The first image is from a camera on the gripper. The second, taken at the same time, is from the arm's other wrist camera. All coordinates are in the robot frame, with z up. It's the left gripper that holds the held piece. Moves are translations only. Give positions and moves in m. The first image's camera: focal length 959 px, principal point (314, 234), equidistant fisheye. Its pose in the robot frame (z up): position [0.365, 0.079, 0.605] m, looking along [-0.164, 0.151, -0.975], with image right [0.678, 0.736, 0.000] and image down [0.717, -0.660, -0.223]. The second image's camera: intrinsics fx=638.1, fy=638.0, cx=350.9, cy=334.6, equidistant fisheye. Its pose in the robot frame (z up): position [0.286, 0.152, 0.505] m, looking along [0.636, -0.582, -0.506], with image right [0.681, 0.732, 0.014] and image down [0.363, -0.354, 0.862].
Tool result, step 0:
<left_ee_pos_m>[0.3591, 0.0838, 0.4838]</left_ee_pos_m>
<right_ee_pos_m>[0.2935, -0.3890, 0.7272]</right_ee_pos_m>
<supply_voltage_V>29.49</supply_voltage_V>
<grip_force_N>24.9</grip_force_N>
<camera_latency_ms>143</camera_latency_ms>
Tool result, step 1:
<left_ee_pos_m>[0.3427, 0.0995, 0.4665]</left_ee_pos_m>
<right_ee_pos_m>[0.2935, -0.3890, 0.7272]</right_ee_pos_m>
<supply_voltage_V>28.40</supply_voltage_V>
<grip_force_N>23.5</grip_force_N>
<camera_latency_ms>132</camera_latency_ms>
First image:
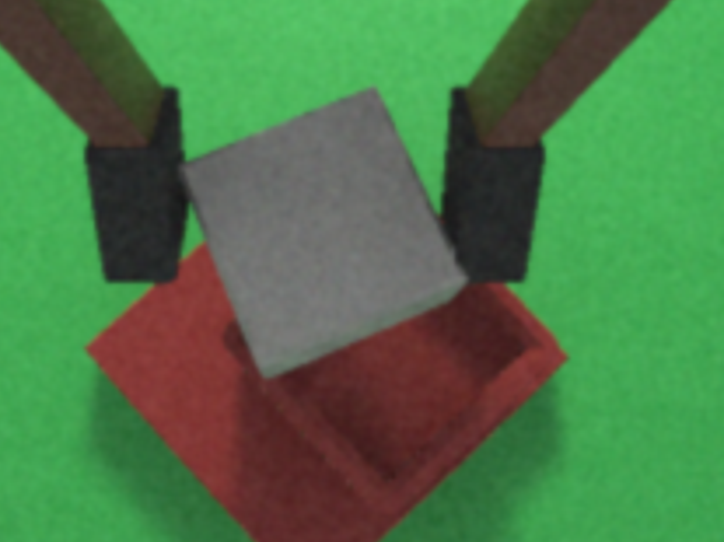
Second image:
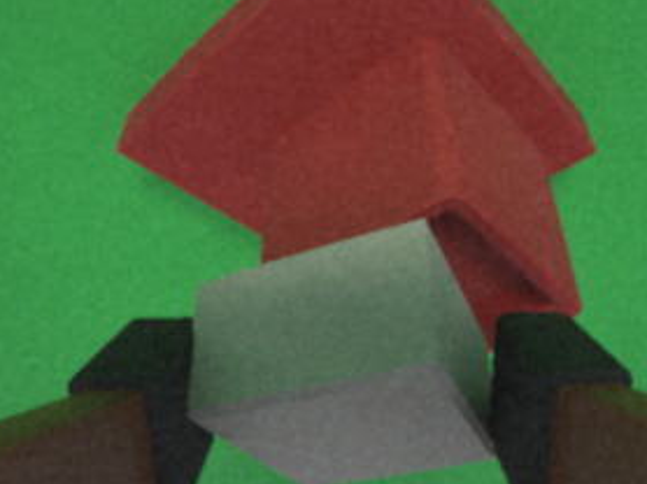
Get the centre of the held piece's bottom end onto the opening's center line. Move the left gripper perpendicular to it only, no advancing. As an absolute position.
[0.3613, 0.0991, 0.4665]
